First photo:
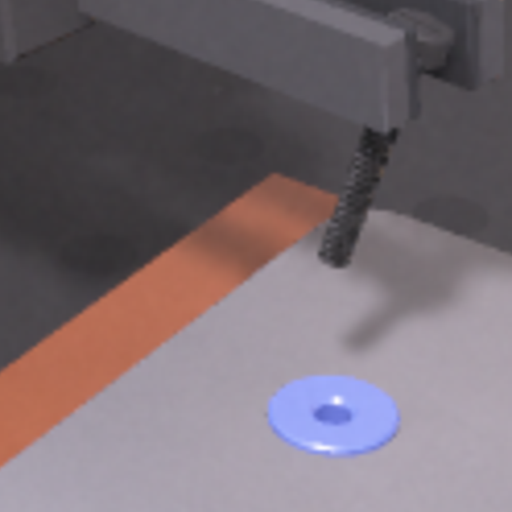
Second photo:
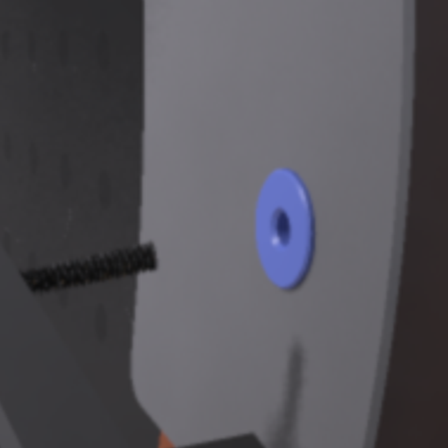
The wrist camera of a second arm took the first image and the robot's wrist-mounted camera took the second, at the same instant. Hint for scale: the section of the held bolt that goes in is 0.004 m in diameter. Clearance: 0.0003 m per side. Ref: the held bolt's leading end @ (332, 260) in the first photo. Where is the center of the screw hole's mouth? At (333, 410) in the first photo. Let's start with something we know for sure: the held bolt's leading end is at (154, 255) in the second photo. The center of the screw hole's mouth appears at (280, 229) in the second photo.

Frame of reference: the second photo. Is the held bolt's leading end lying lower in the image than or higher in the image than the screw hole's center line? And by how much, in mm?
lower, 1 mm
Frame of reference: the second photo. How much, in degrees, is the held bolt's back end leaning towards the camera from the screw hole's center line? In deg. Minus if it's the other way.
-12
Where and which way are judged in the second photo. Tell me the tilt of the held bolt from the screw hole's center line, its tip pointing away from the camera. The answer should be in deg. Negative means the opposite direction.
-12
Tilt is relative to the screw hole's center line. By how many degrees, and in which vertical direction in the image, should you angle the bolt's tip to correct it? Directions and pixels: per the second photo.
7° down
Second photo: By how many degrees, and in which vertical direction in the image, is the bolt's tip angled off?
7° up
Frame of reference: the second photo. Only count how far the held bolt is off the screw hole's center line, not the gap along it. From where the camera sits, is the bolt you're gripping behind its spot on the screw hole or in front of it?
In front
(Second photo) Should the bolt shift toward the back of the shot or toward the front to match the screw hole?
Toward the back
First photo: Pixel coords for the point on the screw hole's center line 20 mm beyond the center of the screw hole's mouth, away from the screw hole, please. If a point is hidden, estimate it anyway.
(349, 269)
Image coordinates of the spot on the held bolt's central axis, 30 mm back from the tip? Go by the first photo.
(420, 26)
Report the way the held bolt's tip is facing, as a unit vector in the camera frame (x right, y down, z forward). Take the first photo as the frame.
[-0.21, 0.75, 0.62]
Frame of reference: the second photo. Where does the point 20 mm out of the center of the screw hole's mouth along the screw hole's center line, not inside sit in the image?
(146, 244)
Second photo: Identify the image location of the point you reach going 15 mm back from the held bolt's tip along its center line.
(39, 280)
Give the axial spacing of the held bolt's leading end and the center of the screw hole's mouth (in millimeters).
20 mm
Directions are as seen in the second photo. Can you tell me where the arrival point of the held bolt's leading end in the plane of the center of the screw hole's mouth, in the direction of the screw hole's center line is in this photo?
(289, 239)
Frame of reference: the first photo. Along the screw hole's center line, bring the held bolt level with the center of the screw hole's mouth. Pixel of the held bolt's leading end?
(317, 400)
